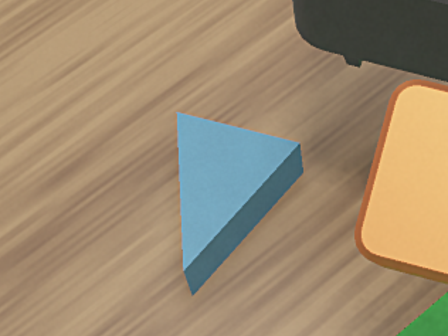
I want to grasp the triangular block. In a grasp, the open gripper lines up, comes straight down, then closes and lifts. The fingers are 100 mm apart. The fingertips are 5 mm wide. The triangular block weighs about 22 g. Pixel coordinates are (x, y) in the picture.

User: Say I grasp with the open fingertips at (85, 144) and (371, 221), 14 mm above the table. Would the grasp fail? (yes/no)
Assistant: no
